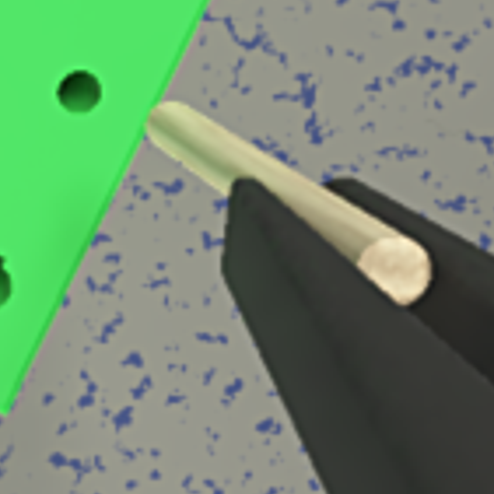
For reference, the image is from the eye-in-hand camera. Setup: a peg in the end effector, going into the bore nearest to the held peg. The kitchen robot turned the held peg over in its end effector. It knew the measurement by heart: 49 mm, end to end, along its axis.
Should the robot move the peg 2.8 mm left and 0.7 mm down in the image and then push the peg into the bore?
Yes. It's already straight, so go ahead.
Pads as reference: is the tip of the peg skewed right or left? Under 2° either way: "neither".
Right
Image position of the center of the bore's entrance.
(79,92)
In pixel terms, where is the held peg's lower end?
(168,123)
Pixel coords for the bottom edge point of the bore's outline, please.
(78,114)
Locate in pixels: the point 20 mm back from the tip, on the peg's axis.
(241,172)
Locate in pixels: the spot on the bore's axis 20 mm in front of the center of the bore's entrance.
(130,126)
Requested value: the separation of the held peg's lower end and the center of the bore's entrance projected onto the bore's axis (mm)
22.6
